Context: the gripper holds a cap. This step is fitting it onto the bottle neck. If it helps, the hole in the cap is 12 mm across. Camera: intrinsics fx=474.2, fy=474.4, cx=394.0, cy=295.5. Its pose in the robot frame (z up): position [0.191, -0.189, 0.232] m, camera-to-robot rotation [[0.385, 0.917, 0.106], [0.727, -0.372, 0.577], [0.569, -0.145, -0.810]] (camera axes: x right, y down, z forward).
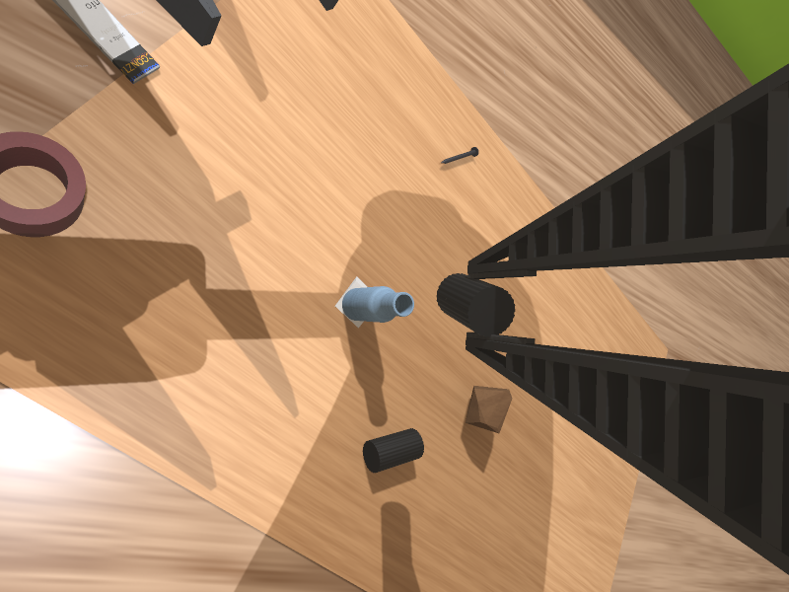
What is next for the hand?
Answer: Tilt the cap's back end 11.8° up in the image and 13.3° away from the camera, pivoting on its leading end. Move the cap 3.6 mm down in the image and 1.5 mm away from the camera. Then push it straight on.

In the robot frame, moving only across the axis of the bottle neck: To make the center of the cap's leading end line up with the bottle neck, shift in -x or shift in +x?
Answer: +x

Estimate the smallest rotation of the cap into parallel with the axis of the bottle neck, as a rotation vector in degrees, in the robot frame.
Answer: [-17, -6, 0]

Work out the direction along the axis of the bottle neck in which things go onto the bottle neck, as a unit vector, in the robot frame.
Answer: [-0.07, 0.16, -0.98]

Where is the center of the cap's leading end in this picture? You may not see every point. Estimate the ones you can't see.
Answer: [457, 294]

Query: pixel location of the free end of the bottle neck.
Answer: [404, 304]

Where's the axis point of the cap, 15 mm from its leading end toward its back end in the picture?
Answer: [473, 302]

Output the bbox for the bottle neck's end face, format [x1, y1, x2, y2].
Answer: [393, 292, 414, 316]

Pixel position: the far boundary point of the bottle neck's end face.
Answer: [414, 304]

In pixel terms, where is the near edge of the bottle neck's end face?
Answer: [393, 304]

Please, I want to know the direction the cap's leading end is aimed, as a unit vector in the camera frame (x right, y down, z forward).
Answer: [-0.26, -0.19, 0.95]

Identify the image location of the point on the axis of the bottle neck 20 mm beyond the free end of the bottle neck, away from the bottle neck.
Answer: [427, 304]

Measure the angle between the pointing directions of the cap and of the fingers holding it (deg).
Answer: 16.3

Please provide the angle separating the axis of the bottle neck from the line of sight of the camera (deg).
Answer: 29.6

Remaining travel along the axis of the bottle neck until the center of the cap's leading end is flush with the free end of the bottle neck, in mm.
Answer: 44.0 mm

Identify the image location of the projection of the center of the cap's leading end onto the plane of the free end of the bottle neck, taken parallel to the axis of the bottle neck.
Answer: [401, 296]

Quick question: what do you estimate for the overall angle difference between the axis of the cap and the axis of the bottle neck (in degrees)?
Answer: 17.7
